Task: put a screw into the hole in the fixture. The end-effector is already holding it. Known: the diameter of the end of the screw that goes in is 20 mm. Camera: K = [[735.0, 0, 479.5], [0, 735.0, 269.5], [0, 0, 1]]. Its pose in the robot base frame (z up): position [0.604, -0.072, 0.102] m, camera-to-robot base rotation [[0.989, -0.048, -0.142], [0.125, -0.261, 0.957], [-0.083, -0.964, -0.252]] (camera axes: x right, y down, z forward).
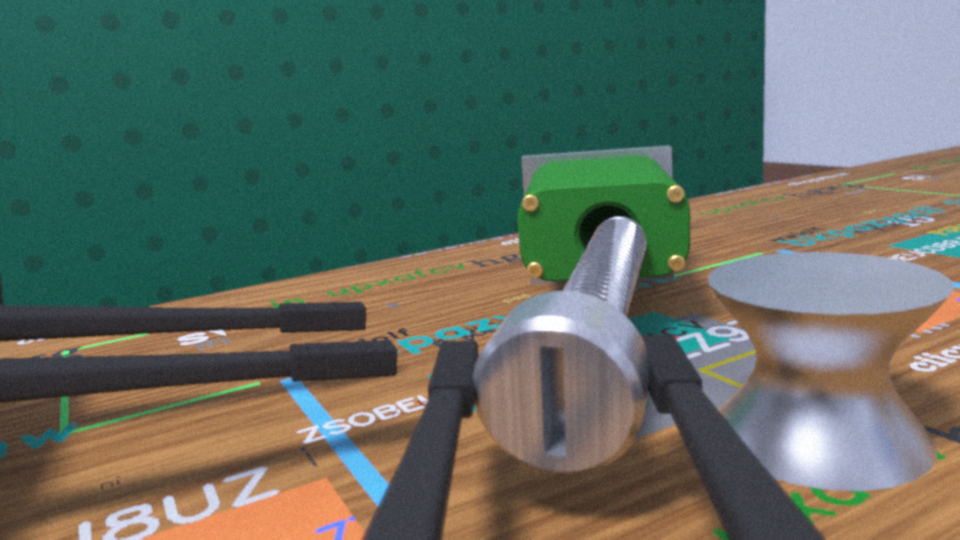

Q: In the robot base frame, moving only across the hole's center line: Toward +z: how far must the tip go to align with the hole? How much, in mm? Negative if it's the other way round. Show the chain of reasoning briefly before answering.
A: Move to the right ≈ -4.6 mm, along [1.00, 0.00, -0.08]
Move toward the bottom of the picture ≈ -2.2 mm, along [-0.08, 0.00, -1.00]
z: -4.6 × -0.08 + -2.2 × -1.0 = 2.6 mm
Answer: 2.6
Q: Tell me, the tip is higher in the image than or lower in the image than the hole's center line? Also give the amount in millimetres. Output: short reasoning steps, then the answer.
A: Tip at (619, 241), hole at (607, 234)
Gap along the axis ≈ 1.7 mm
Pushed straight in, it lands at (619, 240)
Its miss has a component of 5.8 px toward the bottom of the picture
Scale that way ≈ 2.6 px/mm
Offset = 5.8 / 2.6 = 2.2 mm
Answer: Lower, 2.2 mm
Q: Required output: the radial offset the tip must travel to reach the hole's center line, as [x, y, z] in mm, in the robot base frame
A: [-4.4, 0.0, 2.6]
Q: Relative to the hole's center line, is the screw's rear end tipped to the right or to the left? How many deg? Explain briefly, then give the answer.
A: Tip at (619, 241)
50 mm back along its center line: (601, 284)
If it were straight, that would be at (629, 277)
The difference has a component of 26.7 px to the left
At about 3.27 px/mm, that's 26.7 / 3.27 = 8.2 mm
Its rear end leans asin(8.2 / 50) = 9° that way, so its tip points to the right
Answer: Left, 9 deg
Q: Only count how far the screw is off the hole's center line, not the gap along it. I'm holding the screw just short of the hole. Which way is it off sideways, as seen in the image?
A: Right.
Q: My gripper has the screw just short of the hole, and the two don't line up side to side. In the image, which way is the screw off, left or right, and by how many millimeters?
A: Right, 4.6 mm
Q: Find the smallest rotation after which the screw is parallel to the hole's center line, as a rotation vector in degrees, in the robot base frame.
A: [-2, 0, 10]
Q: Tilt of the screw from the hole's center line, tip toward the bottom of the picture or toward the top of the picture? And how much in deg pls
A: Up, 3 deg
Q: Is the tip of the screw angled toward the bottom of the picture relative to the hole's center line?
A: No
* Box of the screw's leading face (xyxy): [596, 218, 644, 264]
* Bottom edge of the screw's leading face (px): (618, 264)
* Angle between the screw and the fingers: 15 deg
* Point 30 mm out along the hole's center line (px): (611, 253)
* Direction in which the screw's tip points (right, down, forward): [0.28, -0.31, 0.91]
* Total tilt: 10 deg
